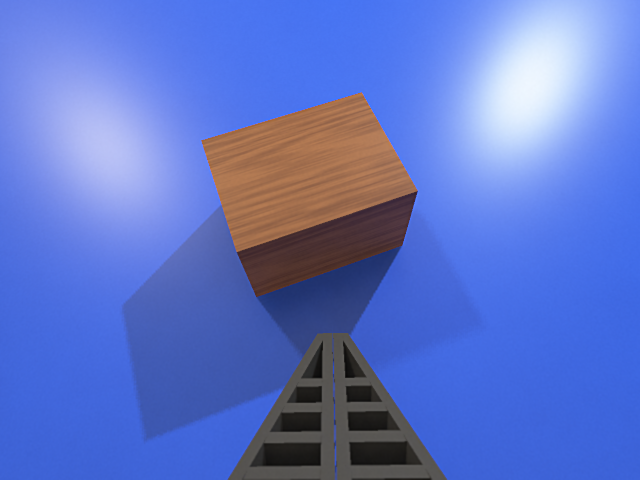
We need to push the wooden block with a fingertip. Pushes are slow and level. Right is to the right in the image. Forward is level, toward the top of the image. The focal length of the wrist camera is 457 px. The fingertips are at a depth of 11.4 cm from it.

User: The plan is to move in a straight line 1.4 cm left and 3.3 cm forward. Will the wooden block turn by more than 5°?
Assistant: Yes
